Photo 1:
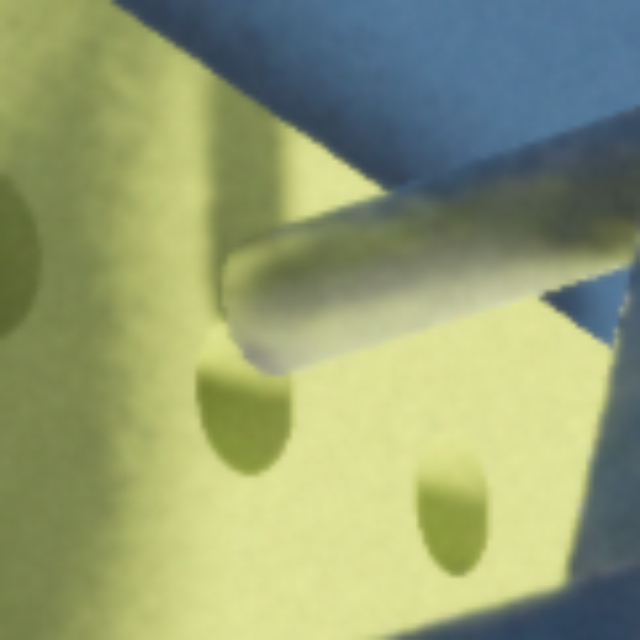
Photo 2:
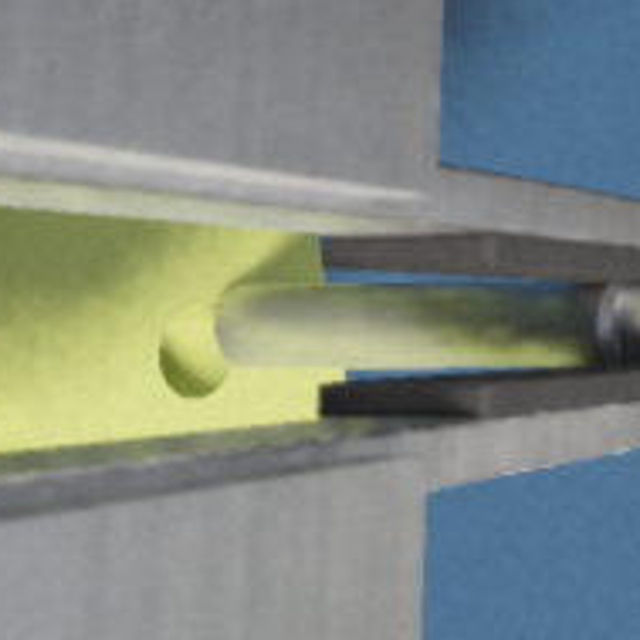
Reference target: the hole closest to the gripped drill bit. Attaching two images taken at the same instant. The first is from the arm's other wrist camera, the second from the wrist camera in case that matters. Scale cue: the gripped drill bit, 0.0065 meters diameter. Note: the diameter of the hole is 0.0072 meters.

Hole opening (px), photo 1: x=246, y=393
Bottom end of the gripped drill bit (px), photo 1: x=256, y=308
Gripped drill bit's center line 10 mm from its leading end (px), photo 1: x=442, y=247
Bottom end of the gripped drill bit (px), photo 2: x=239, y=326
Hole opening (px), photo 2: x=199, y=351
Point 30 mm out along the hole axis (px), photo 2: x=583, y=365
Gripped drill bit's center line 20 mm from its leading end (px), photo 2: x=490, y=324
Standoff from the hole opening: 0.3 mm
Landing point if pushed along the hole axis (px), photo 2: x=236, y=326
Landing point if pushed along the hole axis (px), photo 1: x=251, y=309

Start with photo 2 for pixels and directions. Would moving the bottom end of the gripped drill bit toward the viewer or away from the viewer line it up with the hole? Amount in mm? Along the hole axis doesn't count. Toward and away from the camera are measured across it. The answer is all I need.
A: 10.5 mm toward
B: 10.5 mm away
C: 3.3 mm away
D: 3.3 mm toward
D

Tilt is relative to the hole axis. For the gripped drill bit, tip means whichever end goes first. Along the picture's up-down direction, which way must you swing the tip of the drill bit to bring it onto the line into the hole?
Upward
